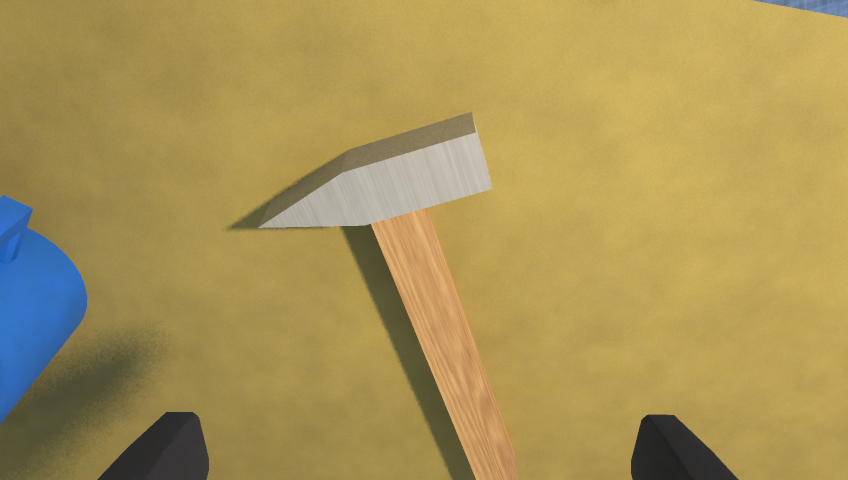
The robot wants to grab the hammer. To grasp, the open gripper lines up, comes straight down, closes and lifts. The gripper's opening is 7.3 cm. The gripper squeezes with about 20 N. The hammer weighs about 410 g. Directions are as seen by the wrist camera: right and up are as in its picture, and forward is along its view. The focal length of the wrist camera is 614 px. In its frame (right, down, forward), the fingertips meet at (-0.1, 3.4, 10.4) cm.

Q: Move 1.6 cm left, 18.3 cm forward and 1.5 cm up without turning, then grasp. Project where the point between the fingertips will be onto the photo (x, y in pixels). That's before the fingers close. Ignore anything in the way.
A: (387, 279)

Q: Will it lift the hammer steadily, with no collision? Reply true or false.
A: true
